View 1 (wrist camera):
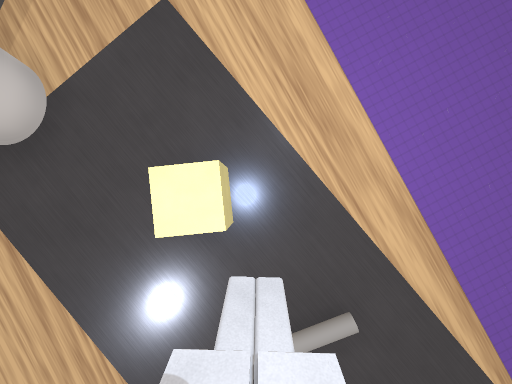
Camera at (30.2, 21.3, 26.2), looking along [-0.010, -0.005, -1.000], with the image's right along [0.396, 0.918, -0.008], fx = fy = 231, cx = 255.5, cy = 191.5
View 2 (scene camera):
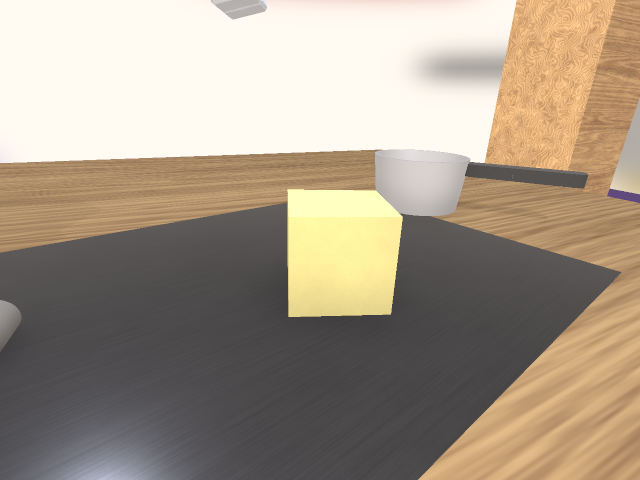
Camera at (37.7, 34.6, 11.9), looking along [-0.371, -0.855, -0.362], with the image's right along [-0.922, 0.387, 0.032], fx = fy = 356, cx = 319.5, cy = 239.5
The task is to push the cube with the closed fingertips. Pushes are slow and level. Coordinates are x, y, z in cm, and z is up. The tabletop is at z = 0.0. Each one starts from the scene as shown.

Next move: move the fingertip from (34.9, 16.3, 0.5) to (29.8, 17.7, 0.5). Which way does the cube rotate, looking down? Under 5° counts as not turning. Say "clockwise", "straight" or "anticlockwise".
anticlockwise

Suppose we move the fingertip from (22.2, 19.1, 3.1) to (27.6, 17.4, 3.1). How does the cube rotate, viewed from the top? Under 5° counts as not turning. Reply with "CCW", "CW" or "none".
CW
